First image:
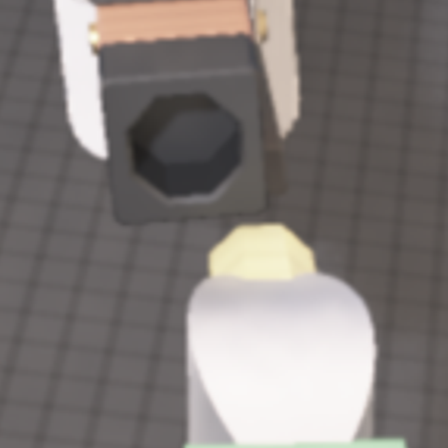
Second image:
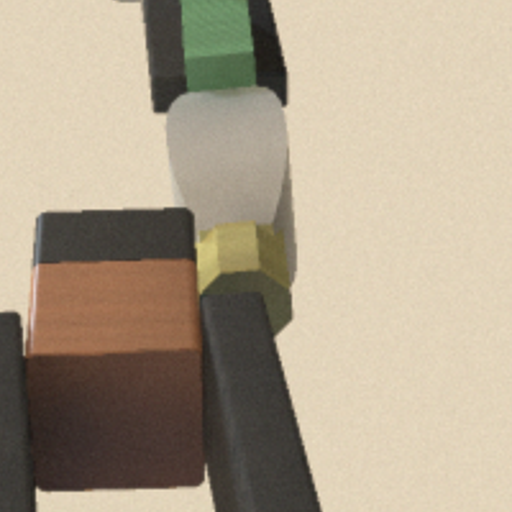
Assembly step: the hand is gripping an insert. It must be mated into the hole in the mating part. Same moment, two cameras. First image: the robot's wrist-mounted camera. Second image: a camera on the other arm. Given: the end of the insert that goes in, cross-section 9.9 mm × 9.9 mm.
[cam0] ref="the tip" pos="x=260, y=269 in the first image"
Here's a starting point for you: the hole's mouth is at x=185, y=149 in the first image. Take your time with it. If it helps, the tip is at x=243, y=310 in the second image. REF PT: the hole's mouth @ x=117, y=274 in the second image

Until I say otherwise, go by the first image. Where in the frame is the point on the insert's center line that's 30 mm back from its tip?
x=284, y=425

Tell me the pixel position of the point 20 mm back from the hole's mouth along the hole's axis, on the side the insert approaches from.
x=196, y=242

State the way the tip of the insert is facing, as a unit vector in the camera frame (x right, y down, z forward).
[-0.14, -0.56, 0.81]

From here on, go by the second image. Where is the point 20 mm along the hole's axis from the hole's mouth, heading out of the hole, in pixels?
x=118, y=172

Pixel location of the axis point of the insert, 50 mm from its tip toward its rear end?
x=221, y=83

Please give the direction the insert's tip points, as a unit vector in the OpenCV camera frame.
[0.01, 0.54, -0.84]

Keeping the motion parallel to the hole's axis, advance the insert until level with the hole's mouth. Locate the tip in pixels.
x=244, y=321

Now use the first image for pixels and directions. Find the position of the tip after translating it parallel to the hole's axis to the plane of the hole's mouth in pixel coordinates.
x=258, y=259

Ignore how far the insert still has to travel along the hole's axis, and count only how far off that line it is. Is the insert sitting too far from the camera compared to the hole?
Yes

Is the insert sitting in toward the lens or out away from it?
out

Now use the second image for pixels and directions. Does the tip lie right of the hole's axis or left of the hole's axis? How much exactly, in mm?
right, 12.4 mm

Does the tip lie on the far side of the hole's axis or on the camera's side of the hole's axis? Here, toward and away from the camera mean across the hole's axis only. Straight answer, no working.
far side

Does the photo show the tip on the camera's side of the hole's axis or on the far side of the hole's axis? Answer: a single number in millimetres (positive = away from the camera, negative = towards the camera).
6.4
